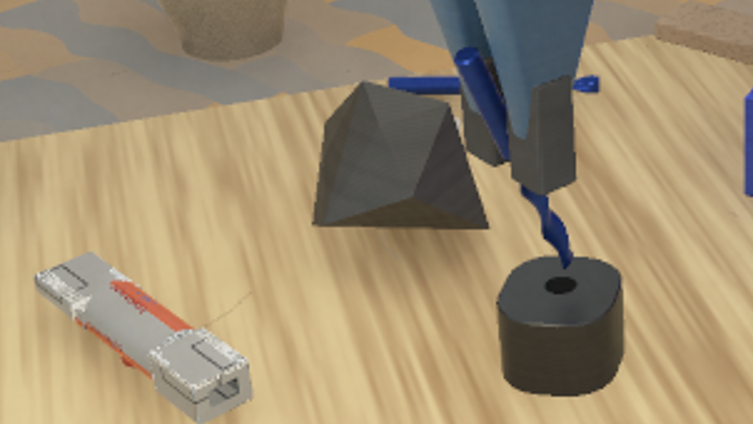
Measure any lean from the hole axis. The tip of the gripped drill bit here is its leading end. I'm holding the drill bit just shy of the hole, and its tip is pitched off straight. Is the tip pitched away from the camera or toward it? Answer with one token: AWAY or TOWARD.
AWAY

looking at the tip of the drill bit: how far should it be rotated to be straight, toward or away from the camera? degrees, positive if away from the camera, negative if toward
-12.4°

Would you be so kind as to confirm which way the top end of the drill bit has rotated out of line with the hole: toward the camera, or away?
Toward

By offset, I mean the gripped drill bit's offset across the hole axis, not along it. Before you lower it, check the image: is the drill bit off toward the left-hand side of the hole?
No

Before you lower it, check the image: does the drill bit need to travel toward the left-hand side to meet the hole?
Yes

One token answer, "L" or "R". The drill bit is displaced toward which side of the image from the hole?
R

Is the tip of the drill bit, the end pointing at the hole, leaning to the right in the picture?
Yes

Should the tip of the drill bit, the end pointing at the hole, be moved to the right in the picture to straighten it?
No
